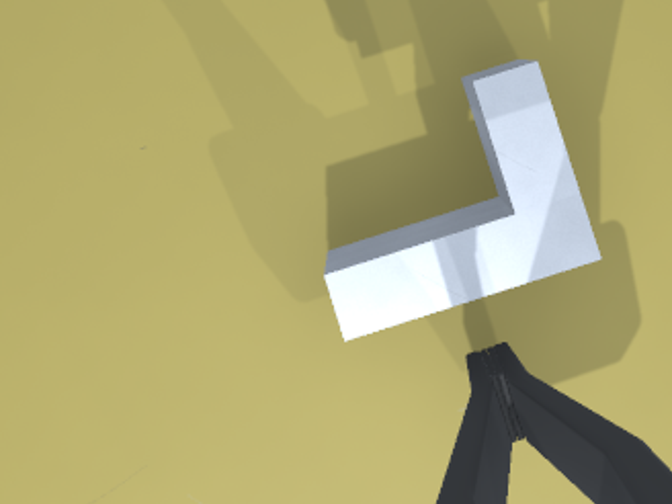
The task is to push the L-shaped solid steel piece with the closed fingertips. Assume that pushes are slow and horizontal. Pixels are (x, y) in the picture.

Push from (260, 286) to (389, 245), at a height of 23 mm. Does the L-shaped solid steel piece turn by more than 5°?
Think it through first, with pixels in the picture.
In the picture, it goes mostly right.
The center of mass is at (477, 213). Projected to the push's height, it's at (480, 217).
The push's line passes through the center of mass.
Pushing right, through the center of mass, slides it with almost no turn.
Answer: No.
